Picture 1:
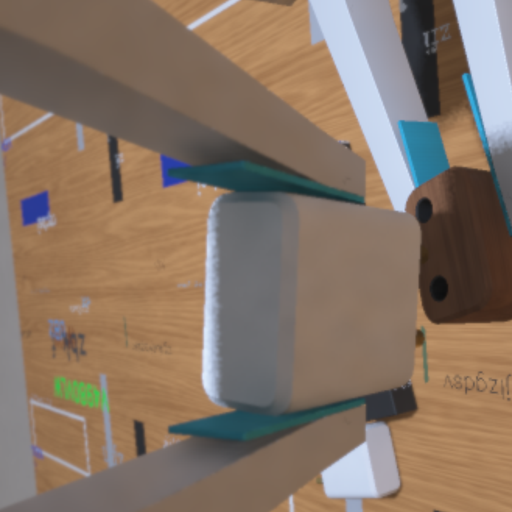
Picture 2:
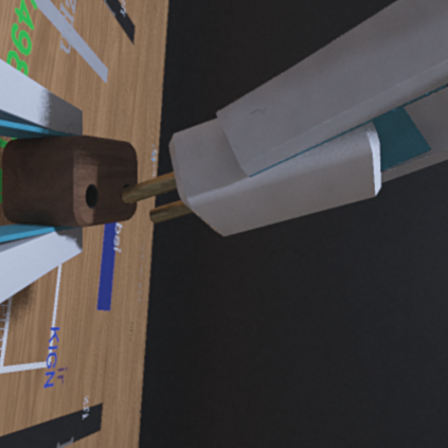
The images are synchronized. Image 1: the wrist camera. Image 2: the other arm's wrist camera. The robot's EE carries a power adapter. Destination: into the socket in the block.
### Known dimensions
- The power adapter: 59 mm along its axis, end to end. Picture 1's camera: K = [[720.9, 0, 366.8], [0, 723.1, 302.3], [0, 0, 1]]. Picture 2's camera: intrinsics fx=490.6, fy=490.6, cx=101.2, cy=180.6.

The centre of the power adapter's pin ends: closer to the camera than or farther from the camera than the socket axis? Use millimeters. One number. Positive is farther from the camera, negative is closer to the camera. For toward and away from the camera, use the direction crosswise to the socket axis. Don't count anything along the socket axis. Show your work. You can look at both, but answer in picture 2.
Picture 2: tip at [138, 207], socket at [110, 195]
Picture 1: tip at [419, 296], socket at [431, 248]
Let g be the gap along the axis, d the offset away from picture 2's camera, and s the offset downward in picture 2
s ≈ 3.2 mm
In picture 2 it looks 7.7 mm out along the axis: 0.88 g + 0.48 d - 0.01 s = 7.7
In picture 1 it looks 11.1 mm across the axis (down is positive): 0.95 d + 0.31 s = 11.1
Solving: g = 3.0 mm, d = 10.6 mm
Answer: +10.6
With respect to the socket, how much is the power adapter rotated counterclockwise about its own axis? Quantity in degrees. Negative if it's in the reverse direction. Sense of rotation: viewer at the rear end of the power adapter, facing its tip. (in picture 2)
-20
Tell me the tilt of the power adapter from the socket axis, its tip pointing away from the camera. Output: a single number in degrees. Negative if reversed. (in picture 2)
-5
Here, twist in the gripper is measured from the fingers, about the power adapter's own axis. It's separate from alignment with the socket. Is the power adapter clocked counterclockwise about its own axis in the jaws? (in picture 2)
No
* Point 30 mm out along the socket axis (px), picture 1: [324, 242]
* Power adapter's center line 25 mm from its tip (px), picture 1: [358, 298]
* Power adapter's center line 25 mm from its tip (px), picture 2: [225, 180]
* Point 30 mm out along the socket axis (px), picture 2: [223, 197]
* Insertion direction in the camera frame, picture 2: [-0.87, 0.00, 0.50]
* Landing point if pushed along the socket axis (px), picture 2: [128, 207]
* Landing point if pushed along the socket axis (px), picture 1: [429, 296]
